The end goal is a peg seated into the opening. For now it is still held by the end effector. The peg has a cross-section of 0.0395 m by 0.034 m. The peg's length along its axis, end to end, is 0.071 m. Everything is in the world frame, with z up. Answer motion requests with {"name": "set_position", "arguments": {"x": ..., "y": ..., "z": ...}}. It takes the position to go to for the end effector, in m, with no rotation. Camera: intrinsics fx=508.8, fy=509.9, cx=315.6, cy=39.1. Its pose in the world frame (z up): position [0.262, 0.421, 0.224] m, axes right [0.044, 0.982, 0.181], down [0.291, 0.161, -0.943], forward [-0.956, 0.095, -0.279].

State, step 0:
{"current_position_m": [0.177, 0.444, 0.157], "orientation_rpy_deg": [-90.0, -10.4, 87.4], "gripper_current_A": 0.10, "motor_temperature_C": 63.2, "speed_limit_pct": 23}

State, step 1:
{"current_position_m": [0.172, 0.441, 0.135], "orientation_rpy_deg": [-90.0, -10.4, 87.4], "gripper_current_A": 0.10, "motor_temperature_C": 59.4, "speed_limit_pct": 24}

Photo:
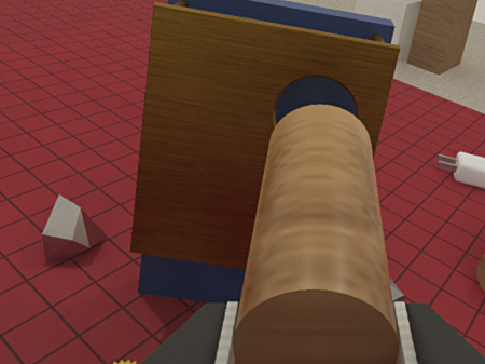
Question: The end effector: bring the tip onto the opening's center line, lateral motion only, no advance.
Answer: {"name": "set_position", "arguments": {"x": 0.172, "y": 0.441, "z": 0.126}}

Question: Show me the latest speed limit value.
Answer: 24%

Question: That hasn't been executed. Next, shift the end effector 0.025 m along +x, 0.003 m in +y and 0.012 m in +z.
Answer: {"name": "set_position", "arguments": {"x": 0.197, "y": 0.444, "z": 0.147}}

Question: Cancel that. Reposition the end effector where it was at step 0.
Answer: {"name": "set_position", "arguments": {"x": 0.177, "y": 0.444, "z": 0.157}}
